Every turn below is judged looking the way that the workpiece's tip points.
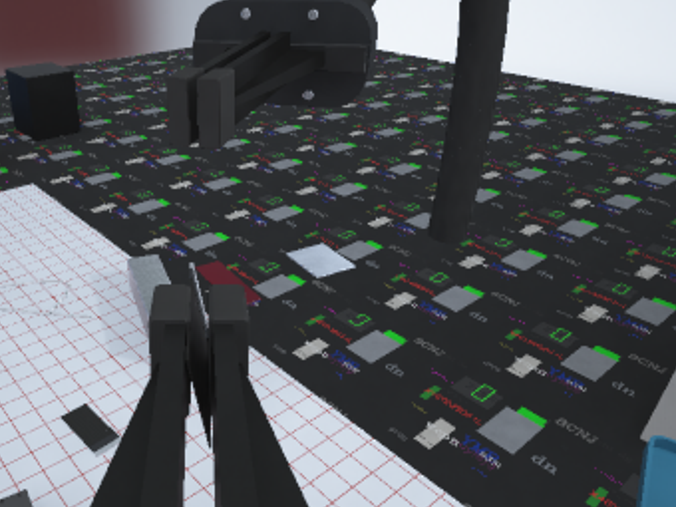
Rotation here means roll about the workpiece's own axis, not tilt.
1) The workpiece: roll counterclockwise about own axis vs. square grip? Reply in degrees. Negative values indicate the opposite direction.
12
